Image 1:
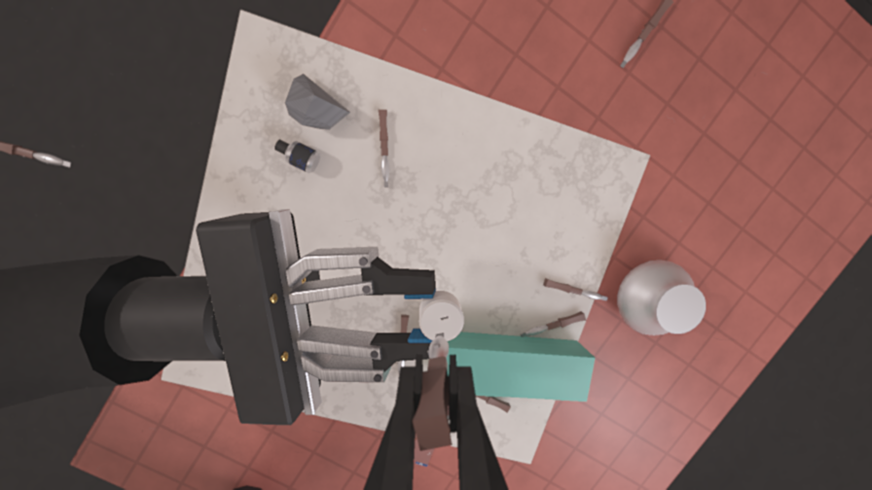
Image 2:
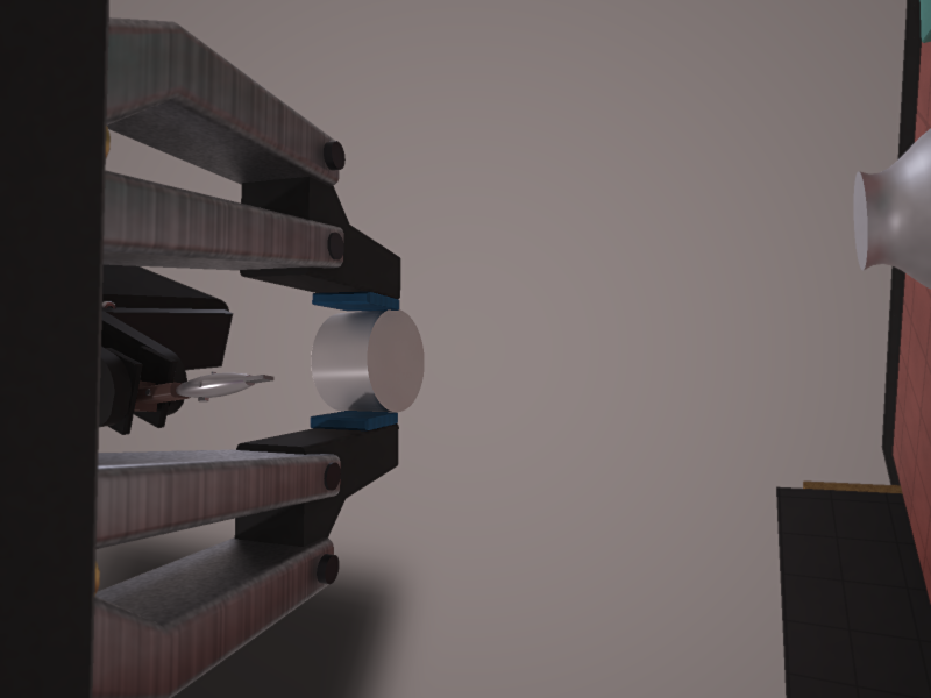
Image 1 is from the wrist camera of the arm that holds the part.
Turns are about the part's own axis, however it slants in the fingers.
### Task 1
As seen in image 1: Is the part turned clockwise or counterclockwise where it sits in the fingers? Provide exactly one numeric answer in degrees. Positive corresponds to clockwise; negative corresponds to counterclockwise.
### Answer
-13

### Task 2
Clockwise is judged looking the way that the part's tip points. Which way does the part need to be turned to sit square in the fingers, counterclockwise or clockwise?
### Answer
Clockwise

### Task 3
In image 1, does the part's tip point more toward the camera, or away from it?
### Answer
Away

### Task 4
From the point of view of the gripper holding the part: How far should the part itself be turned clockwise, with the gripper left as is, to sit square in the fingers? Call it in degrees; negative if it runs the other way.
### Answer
13
